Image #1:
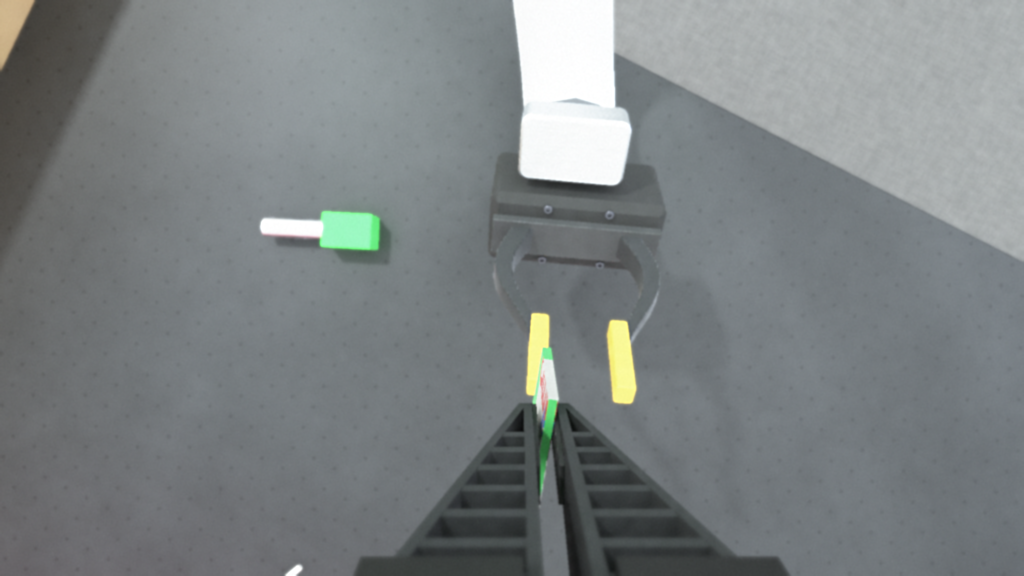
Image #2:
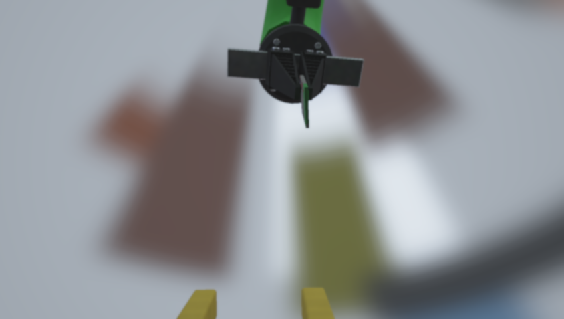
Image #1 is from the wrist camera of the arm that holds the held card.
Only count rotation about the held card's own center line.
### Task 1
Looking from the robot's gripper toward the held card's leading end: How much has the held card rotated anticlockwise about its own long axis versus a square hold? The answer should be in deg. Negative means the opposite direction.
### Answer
-9
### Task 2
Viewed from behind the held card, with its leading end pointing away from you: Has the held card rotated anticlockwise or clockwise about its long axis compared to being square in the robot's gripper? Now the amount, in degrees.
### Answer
9° clockwise
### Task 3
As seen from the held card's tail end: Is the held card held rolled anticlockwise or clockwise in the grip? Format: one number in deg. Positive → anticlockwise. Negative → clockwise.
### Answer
-9
